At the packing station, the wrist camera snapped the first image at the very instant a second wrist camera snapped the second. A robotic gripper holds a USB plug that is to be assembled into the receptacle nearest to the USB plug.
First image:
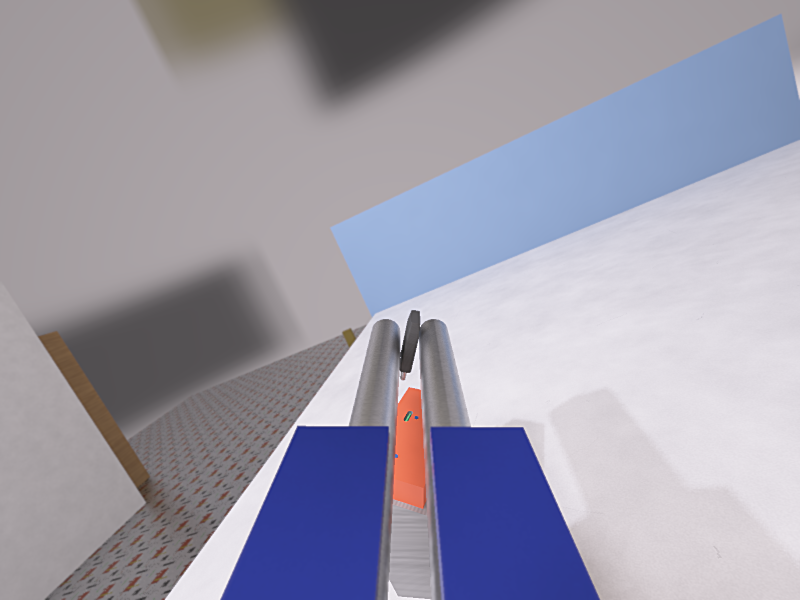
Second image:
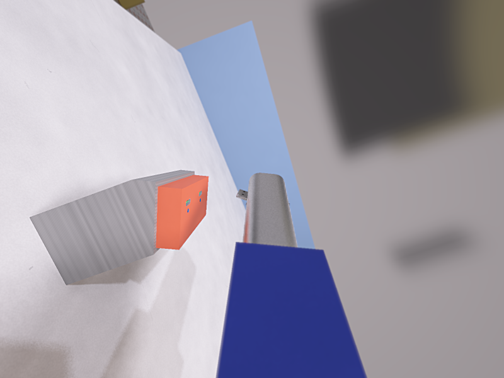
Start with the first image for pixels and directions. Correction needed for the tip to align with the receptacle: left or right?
Right

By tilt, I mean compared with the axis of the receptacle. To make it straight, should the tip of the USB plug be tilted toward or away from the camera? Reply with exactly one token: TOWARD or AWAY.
TOWARD

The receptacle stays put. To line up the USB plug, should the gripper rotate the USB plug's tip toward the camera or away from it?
Rotate the tip 8.8° toward the camera.

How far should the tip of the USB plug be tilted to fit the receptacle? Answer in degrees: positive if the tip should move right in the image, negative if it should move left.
+9.8°

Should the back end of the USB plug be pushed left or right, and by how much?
Left, 9.8°

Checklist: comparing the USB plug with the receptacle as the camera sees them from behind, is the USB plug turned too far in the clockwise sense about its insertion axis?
No
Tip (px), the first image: [402, 374]
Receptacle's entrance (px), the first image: [408, 416]
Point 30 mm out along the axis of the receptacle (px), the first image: [408, 361]
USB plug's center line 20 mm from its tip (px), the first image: [410, 339]
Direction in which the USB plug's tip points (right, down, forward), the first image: [-0.17, 0.86, 0.48]
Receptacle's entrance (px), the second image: [200, 193]
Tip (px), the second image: [237, 193]
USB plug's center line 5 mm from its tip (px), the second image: [245, 195]
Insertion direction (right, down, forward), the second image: [-0.99, -0.10, -0.03]
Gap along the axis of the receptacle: 22.5 mm
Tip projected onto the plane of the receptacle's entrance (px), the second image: [200, 189]
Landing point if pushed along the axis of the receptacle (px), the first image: [402, 415]

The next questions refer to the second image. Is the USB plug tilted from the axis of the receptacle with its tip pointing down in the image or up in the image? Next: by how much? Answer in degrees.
12.9° up

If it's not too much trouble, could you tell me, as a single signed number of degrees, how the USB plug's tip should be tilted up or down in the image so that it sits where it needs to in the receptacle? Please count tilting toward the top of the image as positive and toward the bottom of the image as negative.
-12.9°
